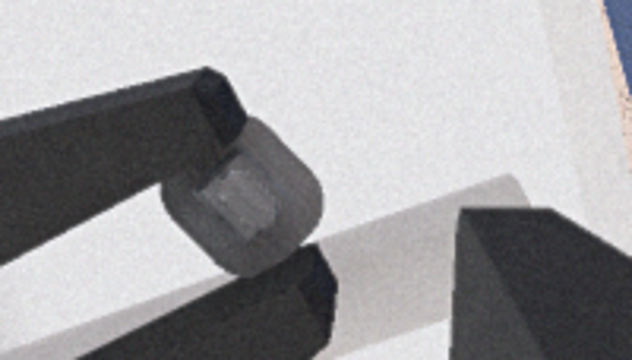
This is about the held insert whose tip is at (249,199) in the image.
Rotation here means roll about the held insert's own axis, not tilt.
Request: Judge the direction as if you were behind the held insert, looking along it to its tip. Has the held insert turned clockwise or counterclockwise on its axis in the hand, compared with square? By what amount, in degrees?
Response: 15.6° clockwise
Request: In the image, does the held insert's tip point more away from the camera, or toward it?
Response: toward
